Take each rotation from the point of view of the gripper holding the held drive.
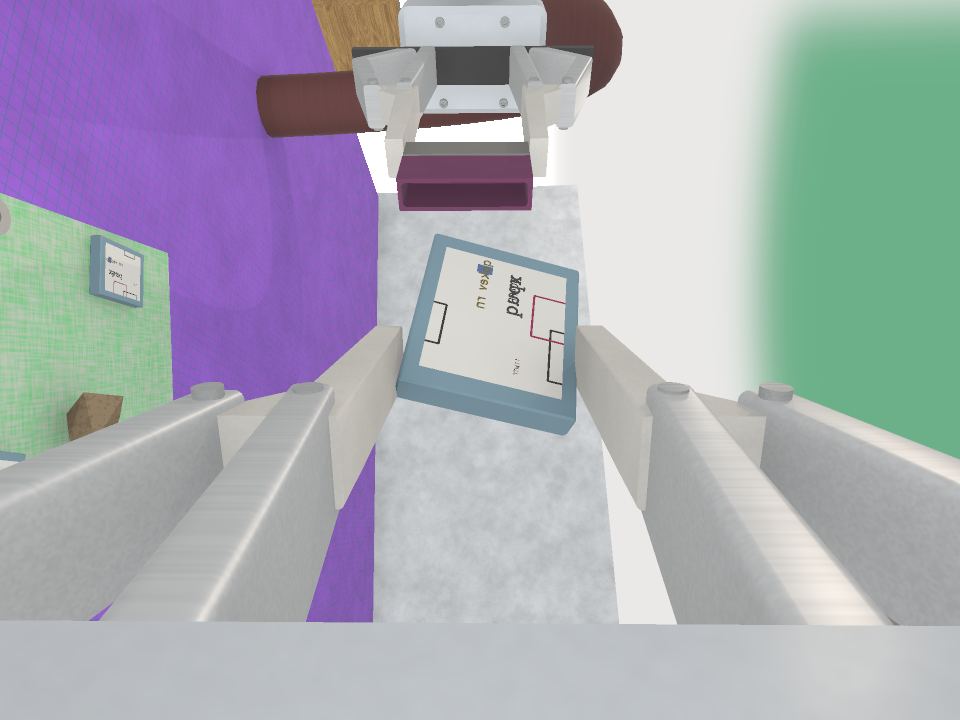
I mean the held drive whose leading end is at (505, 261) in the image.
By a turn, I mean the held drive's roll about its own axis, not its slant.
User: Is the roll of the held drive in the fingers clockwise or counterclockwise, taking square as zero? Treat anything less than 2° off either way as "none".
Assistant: clockwise

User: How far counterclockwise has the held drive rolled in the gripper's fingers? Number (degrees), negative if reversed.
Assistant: -14
